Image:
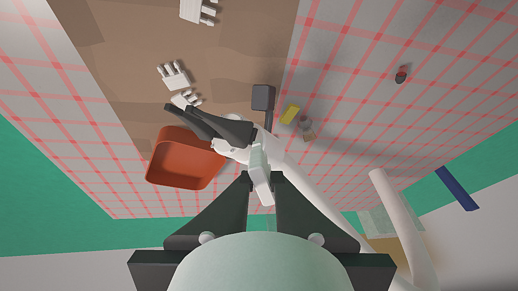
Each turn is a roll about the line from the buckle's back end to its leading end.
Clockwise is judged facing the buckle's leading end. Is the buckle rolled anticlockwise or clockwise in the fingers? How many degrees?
18° clockwise

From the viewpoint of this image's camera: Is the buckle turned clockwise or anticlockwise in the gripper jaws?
Anticlockwise
